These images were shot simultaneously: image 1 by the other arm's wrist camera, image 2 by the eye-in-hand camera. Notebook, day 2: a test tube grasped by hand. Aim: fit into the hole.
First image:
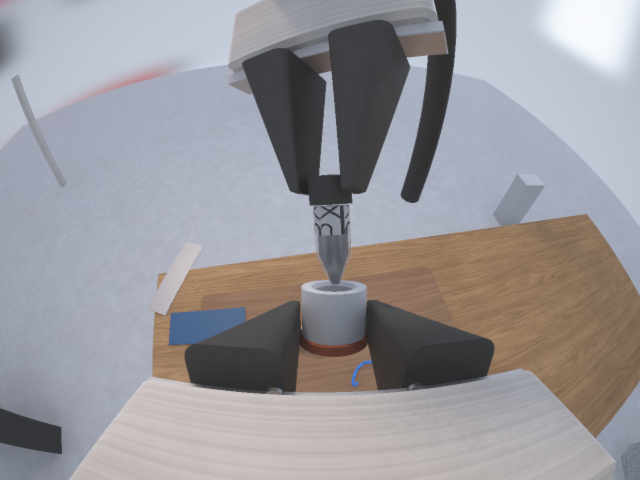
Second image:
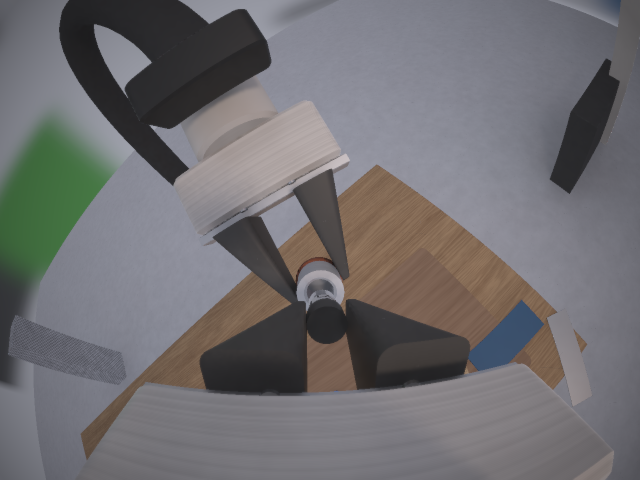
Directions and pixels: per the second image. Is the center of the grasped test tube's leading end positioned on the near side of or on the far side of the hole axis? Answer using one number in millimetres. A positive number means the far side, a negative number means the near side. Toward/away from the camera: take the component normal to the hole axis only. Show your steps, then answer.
The second image: leading end at [320, 296], hole at [320, 293]
The first image: leading end at [335, 284], hole at [334, 286]
Let g be the gap along the axis, d the offset away from the second image's camera, and s the offset to the right in the second image
s ≈ 0.0 mm
In the second image it looks 1.8 mm out along the axis: 0.36 g + 0.93 d = 1.8
In the first image it looks 0.7 mm out along the axis: 0.97 g + 0.21 d + 0.07 s = 0.7
Solving: g = 0.3 mm, d = 1.8 mm
Answer: 1.8
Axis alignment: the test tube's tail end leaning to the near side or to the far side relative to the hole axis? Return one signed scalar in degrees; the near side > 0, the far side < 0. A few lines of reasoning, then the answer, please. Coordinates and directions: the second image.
Leading end at [320, 296]
30 mm back along its center line: [324, 312]
If it were straight, that would be at [323, 317]
The difference has a component of 5.1 px to the near side
At about 1.77 px/mm, that's 5.1 / 1.77 = 2.9 mm
Its tail end leans asin(2.9 / 30) = 6° that way, so its leading end points to the far side
Answer: 6
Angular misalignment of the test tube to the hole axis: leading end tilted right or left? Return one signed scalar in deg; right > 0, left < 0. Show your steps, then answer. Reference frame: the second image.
Leading end at [320, 296]
30 mm back along its center line: [324, 312]
If it were straight, that would be at [323, 317]
The difference has a component of 1.6 px right
At about 1.99 px/mm, that's 1.6 / 1.99 = 0.8 mm
Its tail end leans asin(0.8 / 30) = 2° that way, so its leading end points left
Answer: -2
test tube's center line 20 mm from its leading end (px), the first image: [333, 240]
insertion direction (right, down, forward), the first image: [0.00, 1.00, 0.09]
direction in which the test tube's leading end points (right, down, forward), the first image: [0.06, 0.98, 0.17]
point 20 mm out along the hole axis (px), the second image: [322, 306]
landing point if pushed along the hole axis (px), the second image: [320, 295]
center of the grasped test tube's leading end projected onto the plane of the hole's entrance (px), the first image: [335, 285]
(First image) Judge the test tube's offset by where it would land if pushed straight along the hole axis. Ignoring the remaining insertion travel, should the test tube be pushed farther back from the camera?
No.
